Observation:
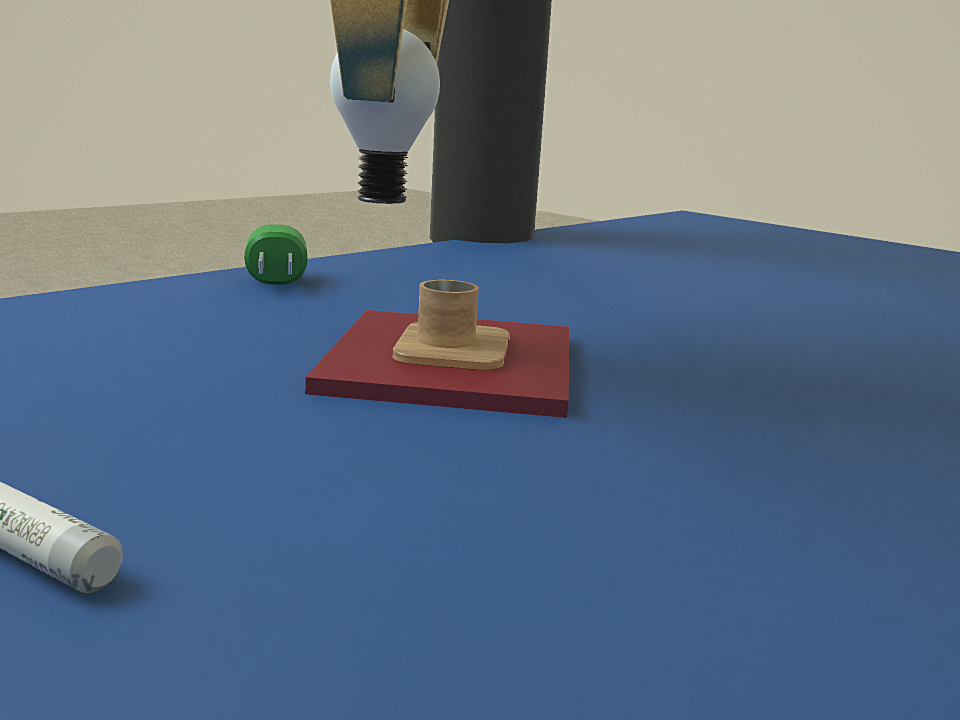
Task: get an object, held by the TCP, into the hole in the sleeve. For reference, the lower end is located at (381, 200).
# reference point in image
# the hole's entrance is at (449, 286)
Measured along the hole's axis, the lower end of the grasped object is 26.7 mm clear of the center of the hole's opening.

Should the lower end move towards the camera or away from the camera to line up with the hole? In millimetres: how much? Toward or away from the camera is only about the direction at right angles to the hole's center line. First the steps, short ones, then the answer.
Lower end at (381, 200), hole at (449, 286)
Gap along the axis ≈ 26.7 mm
Pushed straight in, it lands at (379, 277)
Its miss has a component of 4.9 px away from the camera
Scale that way ≈ 0.62 px/mm
Offset = 4.9 / 0.62 = 7.9 mm
So: towards, 7.9 mm
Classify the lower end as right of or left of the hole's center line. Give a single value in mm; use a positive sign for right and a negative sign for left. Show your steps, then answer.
Lower end at (381, 200), hole at (449, 286)
Gap along the axis ≈ 26.7 mm
Pushed straight in, it lands at (379, 277)
Its miss has a component of 69.9 px left
Scale that way ≈ 2.91 px/mm
Offset = 69.9 / 2.91 = 24.0 mm
So: -24.0
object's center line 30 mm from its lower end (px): (384, 109)
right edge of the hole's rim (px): (474, 287)
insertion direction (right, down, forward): [-0.06, 0.95, 0.29]
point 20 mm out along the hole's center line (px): (452, 227)
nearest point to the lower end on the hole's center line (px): (453, 207)
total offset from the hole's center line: 25.3 mm
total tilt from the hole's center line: 0°
